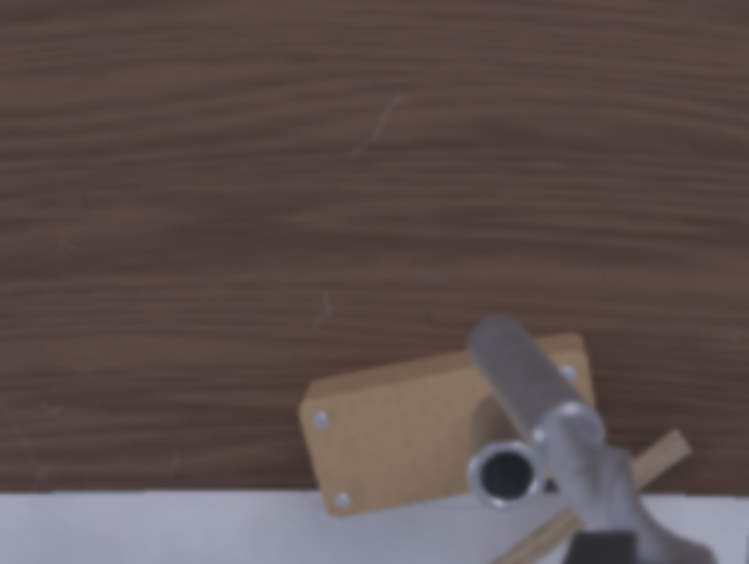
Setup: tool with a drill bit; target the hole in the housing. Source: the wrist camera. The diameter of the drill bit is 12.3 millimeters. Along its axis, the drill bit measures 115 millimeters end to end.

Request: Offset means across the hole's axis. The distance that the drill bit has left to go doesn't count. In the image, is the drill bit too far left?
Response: Yes
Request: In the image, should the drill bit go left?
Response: No
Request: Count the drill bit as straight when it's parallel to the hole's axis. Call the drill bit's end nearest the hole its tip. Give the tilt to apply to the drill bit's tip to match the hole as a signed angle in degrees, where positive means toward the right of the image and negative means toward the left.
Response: +14°
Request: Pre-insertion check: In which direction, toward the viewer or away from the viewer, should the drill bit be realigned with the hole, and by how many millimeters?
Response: Away from the viewer, 36.7 mm
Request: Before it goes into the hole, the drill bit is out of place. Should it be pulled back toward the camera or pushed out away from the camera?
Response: Pushed out
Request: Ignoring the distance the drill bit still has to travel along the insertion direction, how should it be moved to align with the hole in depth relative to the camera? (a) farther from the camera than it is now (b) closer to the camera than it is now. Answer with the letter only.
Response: a
